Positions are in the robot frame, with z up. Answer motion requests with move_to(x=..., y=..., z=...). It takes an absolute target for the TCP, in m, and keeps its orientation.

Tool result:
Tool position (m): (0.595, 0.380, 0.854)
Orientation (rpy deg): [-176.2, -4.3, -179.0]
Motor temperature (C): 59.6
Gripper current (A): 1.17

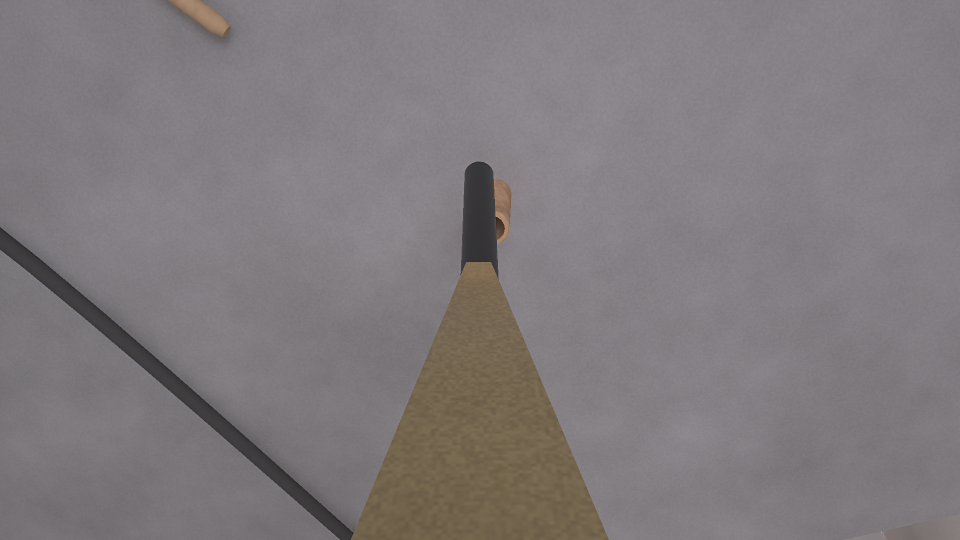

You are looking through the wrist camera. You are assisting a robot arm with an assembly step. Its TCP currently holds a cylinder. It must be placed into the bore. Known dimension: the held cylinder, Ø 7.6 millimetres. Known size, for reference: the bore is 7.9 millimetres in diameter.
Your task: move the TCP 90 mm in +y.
move_to(x=0.595, y=0.470, z=0.854)
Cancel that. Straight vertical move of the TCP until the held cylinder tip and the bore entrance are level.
move_to(x=0.595, y=0.380, z=0.852)
